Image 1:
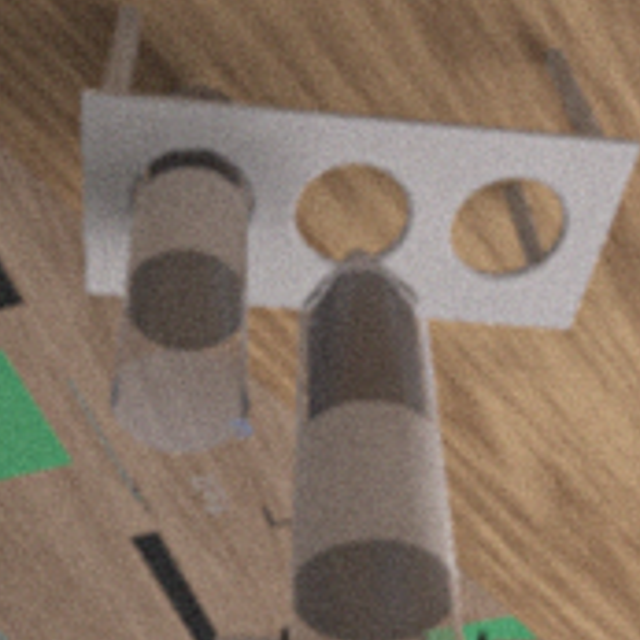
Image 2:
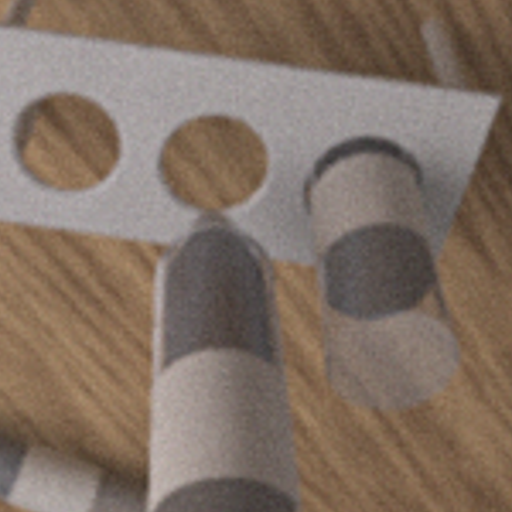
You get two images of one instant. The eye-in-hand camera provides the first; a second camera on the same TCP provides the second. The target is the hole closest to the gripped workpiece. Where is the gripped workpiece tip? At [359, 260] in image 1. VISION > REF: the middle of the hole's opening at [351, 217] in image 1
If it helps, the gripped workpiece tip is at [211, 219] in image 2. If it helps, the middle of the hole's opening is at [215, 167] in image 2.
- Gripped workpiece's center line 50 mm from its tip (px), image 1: [366, 438]
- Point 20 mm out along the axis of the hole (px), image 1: [359, 275]
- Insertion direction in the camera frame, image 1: [-0.01, -0.72, 0.70]
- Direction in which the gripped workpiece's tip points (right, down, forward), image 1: [0.04, -0.70, 0.71]
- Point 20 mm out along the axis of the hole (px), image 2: [212, 215]
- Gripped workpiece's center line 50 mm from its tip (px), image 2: [219, 383]
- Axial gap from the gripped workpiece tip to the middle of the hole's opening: 18 mm
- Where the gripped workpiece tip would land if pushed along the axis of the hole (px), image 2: [214, 176]
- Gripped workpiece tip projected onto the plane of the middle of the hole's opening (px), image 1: [352, 208]
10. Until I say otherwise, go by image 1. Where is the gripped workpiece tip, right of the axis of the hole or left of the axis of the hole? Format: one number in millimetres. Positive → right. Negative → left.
0
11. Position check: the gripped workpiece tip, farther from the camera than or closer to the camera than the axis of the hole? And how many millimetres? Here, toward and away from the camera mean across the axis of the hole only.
Closer, 2 mm
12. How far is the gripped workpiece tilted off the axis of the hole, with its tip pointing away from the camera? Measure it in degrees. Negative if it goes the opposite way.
2
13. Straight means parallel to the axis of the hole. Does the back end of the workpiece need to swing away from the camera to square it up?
Yes
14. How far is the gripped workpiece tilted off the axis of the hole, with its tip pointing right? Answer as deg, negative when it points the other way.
3
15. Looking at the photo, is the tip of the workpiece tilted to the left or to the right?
To the right.
